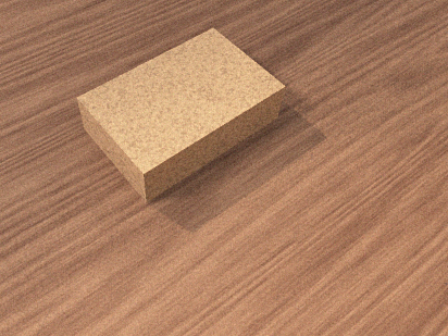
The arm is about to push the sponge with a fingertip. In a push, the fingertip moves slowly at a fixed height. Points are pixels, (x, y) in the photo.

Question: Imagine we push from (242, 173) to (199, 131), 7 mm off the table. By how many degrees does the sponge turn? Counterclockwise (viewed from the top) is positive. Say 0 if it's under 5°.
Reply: 0
